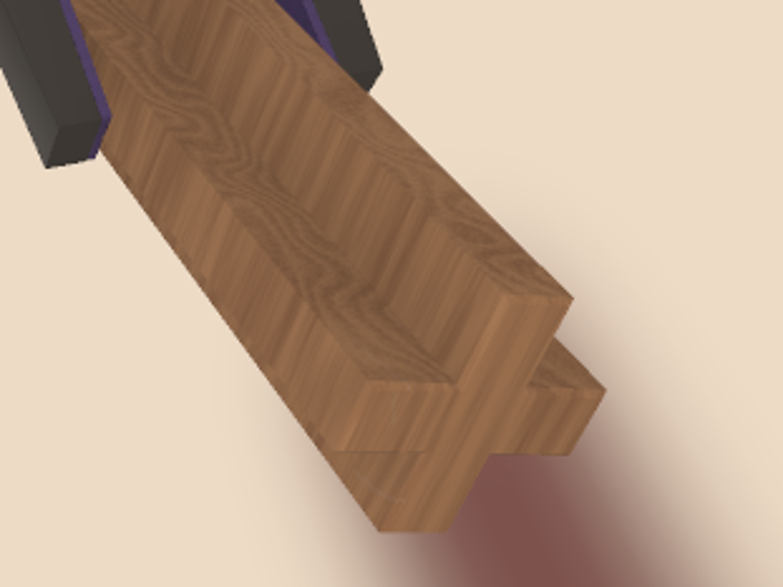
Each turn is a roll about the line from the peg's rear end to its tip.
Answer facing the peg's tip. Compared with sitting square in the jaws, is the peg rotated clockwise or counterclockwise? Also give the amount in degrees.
Clockwise, 17°
